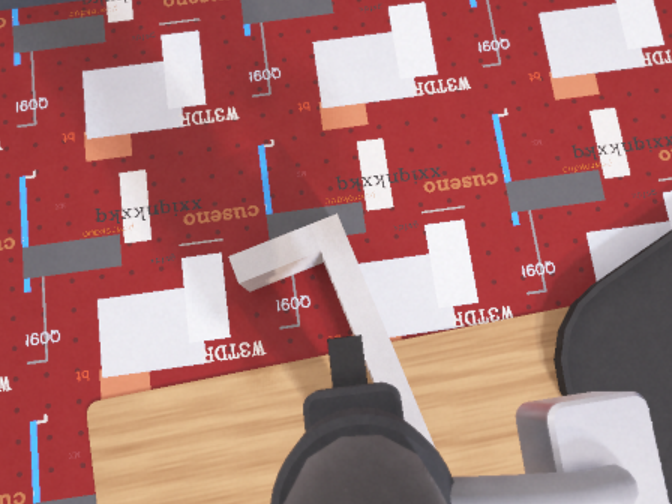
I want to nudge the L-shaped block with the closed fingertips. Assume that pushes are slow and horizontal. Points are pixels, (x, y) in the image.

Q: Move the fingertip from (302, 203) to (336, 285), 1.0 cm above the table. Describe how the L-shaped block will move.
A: It slides along with almost no turn.
